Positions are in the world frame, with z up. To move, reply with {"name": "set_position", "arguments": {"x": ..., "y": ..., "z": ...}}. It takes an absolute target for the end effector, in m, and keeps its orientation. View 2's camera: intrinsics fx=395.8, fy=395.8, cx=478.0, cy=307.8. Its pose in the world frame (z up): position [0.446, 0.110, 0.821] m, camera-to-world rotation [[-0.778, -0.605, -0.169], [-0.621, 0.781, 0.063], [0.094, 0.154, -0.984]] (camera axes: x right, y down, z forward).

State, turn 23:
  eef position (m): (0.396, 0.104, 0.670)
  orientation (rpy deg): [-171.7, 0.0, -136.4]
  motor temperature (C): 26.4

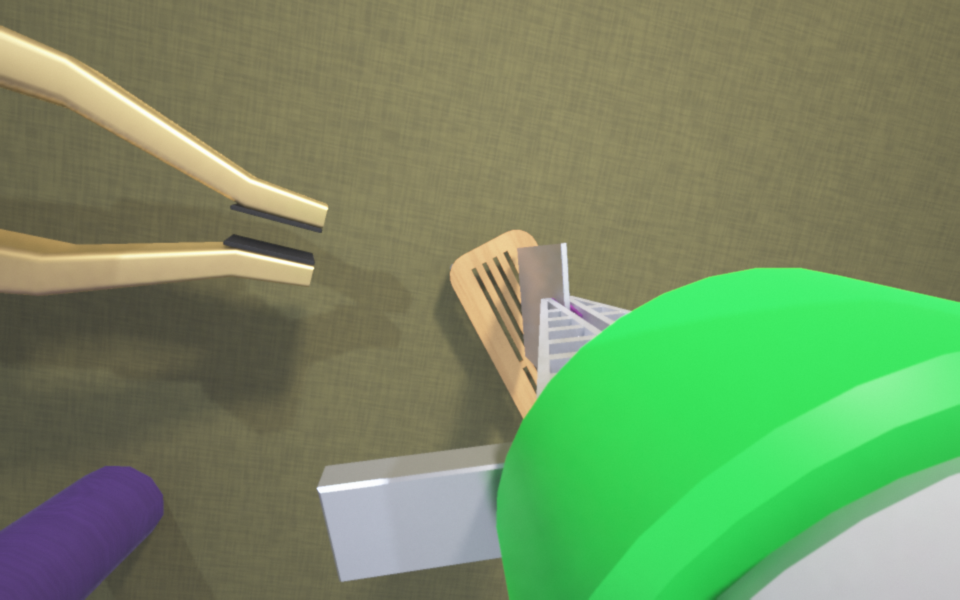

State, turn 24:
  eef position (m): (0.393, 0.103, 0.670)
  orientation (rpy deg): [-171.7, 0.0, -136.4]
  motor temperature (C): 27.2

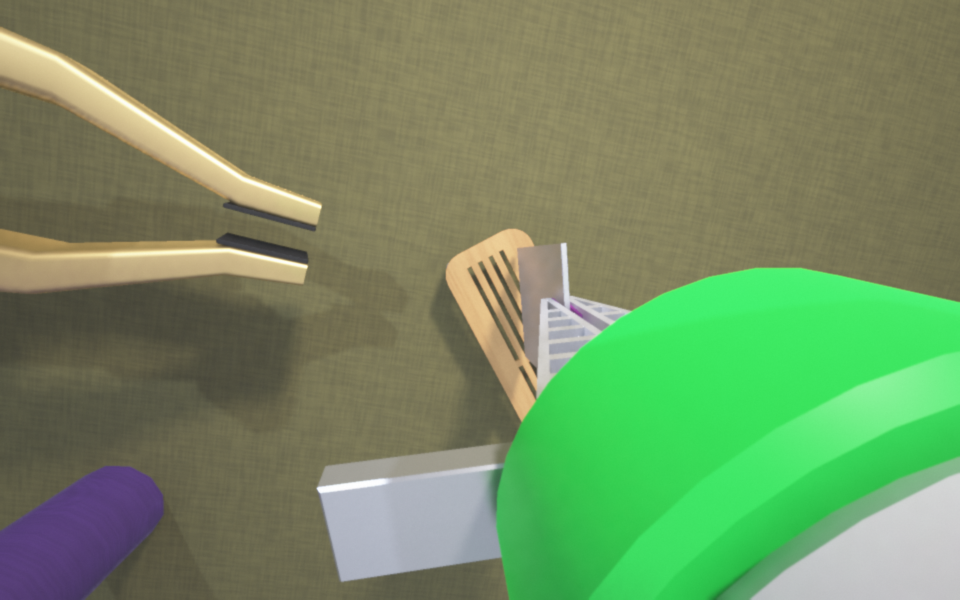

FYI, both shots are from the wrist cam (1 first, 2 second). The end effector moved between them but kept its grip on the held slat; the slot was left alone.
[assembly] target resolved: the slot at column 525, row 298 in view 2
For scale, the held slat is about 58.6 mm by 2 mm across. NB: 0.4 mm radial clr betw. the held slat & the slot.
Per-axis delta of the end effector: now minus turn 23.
(-0.003, -0.001, 0.000)

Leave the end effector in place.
{"name": "set_position", "arguments": {"x": 0.393, "y": 0.103, "z": 0.670}}

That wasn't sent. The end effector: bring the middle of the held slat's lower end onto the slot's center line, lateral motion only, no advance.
{"name": "set_position", "arguments": {"x": 0.392, "y": 0.100, "z": 0.670}}
